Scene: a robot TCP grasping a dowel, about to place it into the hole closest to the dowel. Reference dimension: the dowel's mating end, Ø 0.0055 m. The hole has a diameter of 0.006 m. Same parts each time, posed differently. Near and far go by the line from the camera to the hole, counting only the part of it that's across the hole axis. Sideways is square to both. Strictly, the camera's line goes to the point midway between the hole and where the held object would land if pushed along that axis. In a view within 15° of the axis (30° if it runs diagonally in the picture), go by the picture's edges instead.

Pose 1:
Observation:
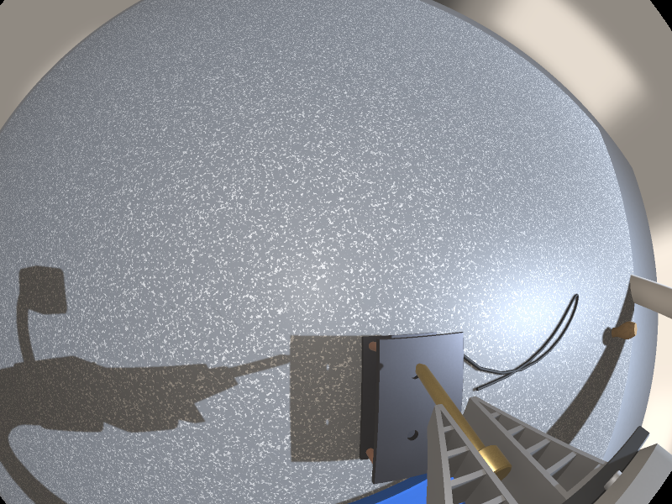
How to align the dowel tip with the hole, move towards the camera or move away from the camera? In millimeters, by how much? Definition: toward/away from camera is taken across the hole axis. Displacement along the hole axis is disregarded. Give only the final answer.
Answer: 5.7 mm away
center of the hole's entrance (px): [415, 373]
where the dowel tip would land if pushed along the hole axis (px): [408, 362]
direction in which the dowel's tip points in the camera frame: [-0.06, -0.14, 0.99]

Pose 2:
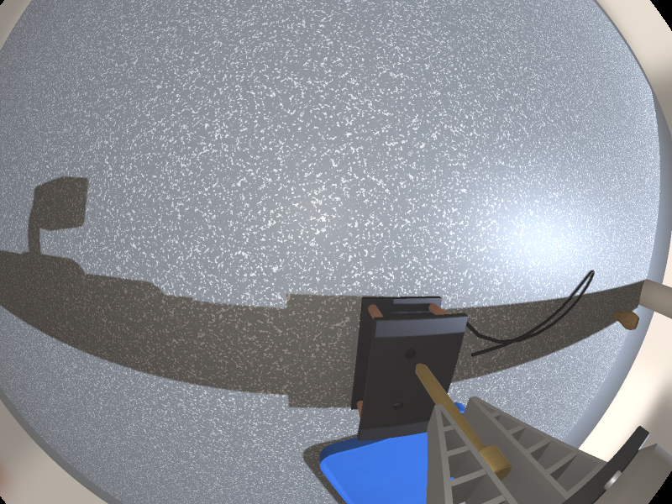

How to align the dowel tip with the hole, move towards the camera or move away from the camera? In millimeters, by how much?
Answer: 0.0 mm

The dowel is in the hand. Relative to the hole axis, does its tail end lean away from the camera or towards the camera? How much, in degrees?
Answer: 0.0 degrees
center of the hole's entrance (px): [410, 353]
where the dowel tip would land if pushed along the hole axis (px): [410, 353]
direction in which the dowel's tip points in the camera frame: [-0.06, -0.14, 0.99]

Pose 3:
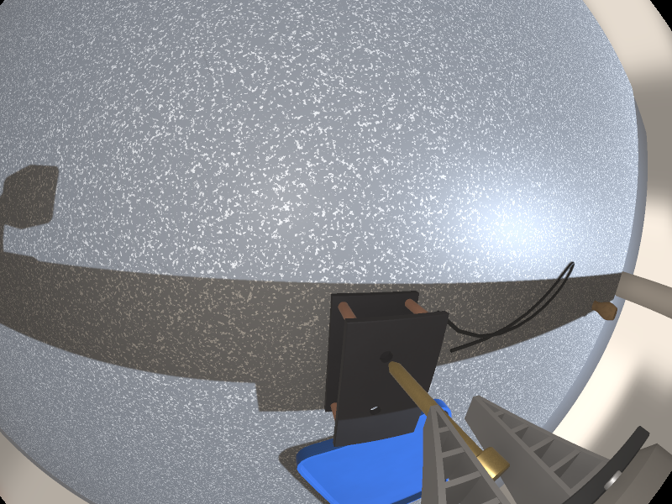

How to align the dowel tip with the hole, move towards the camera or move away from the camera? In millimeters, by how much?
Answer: 0.1 mm towards

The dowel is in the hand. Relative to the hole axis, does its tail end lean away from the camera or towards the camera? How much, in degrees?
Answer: 7.5 degrees away
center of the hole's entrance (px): [386, 356]
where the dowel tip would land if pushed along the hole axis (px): [386, 357]
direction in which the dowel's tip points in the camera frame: [-0.31, -0.24, 0.92]

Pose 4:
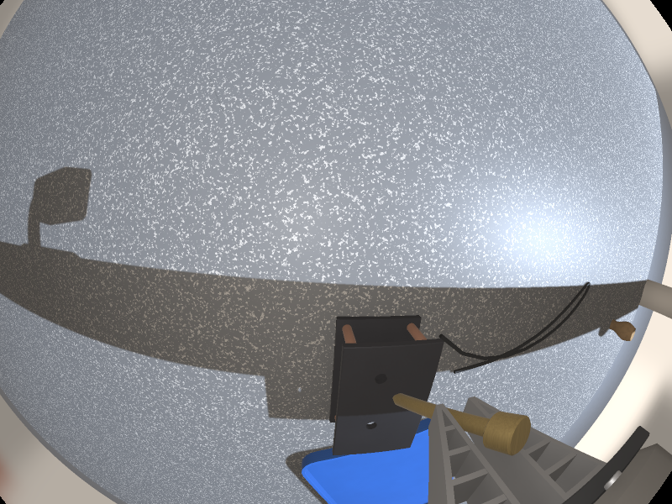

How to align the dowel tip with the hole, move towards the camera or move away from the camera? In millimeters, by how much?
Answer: 3.8 mm towards

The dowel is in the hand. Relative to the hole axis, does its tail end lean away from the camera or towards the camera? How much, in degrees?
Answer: 19.5 degrees towards
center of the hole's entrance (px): [381, 378]
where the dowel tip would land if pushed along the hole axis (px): [388, 382]
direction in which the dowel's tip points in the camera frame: [-0.29, 0.29, 0.91]
